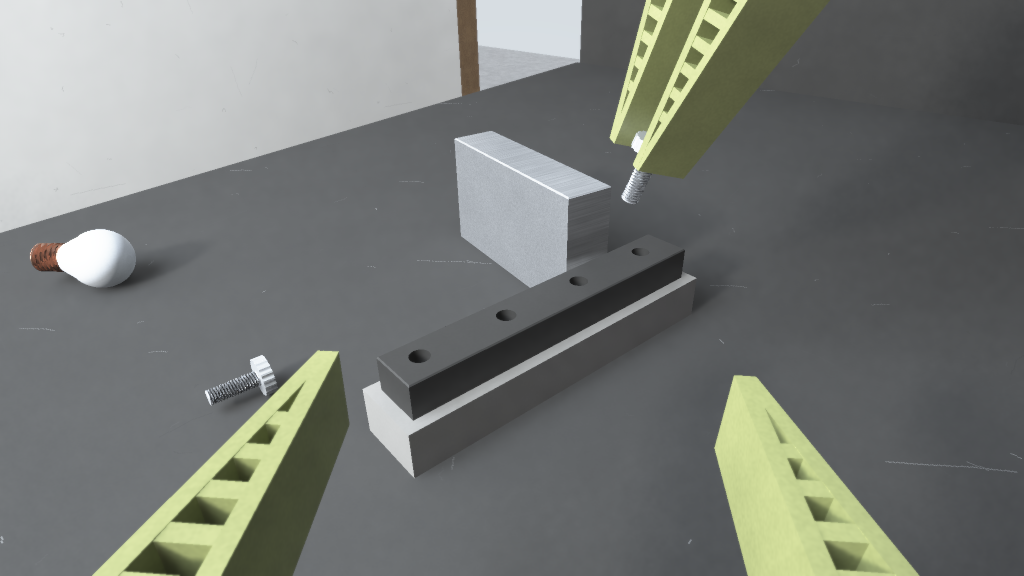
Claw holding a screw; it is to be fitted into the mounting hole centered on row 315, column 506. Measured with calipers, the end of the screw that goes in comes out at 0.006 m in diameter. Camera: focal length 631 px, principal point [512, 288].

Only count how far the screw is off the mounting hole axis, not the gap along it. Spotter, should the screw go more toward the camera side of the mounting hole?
Yes
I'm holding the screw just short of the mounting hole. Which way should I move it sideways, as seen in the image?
Left.
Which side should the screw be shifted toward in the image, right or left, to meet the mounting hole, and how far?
Left, 40.3 mm
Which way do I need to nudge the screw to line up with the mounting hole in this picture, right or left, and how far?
Left, 40.3 mm
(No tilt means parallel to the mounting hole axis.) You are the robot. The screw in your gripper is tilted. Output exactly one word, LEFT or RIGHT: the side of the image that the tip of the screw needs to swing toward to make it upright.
RIGHT
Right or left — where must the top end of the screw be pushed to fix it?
It must be pushed to the left.
